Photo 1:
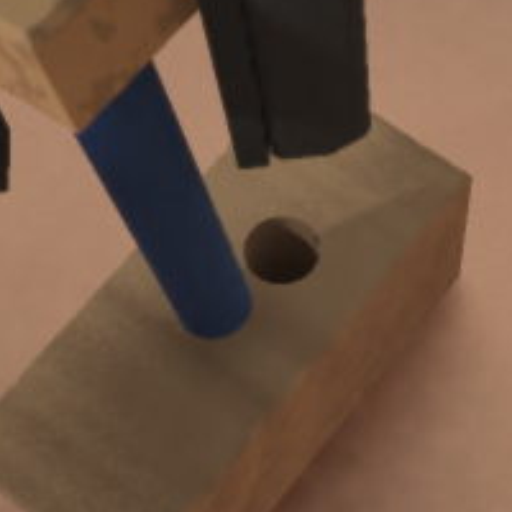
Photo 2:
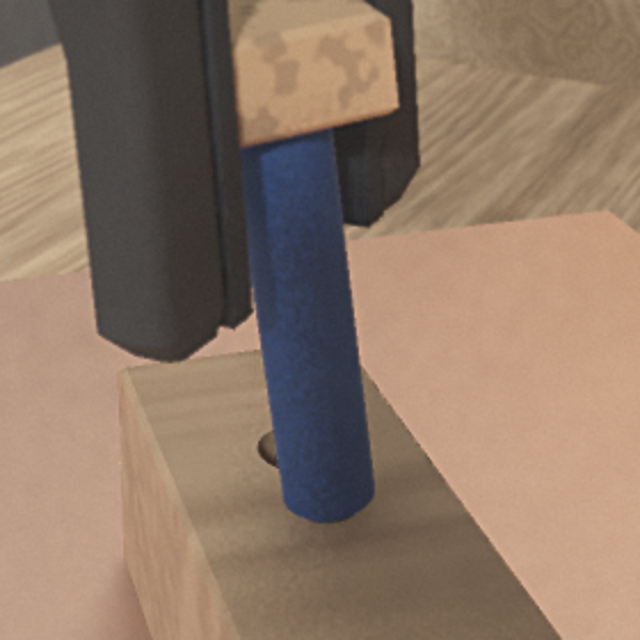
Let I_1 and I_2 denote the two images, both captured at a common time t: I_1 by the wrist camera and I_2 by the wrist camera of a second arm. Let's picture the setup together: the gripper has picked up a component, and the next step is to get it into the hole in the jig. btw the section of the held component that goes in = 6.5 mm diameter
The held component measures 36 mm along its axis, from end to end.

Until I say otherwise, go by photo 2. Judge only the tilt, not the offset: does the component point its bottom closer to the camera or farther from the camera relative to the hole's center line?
farther

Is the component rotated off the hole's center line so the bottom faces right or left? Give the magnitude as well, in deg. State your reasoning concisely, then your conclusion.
Bottom at (330, 503)
30 mm back along its center line: (277, 105)
If it were straight, that would be at (338, 96)
The difference has a component of 61.1 px left
At about 15.76 px/mm, that's 61.1 / 15.76 = 3.9 mm
Its back end leans asin(3.9 / 30) = 7° that way, so its bottom points right
So: 7 degrees right

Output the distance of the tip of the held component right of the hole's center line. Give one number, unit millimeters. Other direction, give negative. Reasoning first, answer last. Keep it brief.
Bottom at (330, 503), hole at (302, 447)
Gap along the axis ≈ 0.4 mm
Pushed straight in, it lands at (330, 508)
Its miss has a component of 29.0 px right
Scale that way ≈ 13.75 px/mm
Offset = 29.0 / 13.75 = 2.1 mm
So: 2.1

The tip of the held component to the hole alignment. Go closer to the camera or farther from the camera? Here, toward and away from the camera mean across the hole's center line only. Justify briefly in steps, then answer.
Photo 2: bottom at (330, 503), hole at (302, 447)
Photo 1: bottom at (218, 311), hole at (281, 250)
Let g be the gap along the axis, d the offset away from photo 2's camera, and s the offset to the right in photo 2
s ≈ 2.1 mm
In photo 2 it looks -3.8 mm out along the axis: 0.85 g + 0.52 d - 0.01 s = -3.8
In photo 1 it looks -6.4 mm across the axis (right is positive): 0.92 d + 0.39 s = -6.4
Solving: g = 0.4 mm, d = -7.8 mm
So: farther
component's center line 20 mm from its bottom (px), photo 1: (137, 148)
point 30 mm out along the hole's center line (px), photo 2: (307, 66)
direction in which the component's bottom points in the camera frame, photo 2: [0.13, 0.93, 0.35]
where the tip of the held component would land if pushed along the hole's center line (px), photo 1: (219, 314)

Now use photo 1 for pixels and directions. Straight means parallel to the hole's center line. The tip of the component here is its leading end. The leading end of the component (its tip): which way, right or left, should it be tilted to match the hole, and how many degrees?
Left, 4°

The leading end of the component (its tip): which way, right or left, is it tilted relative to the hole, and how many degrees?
Right, 4°
